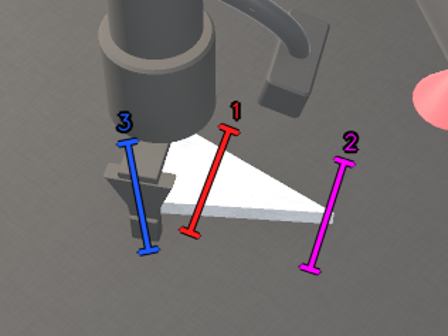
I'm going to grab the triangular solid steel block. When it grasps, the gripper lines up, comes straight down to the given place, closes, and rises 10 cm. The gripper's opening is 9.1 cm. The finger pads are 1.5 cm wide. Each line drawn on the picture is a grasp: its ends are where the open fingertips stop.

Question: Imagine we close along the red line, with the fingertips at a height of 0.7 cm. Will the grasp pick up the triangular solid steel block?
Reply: Yes
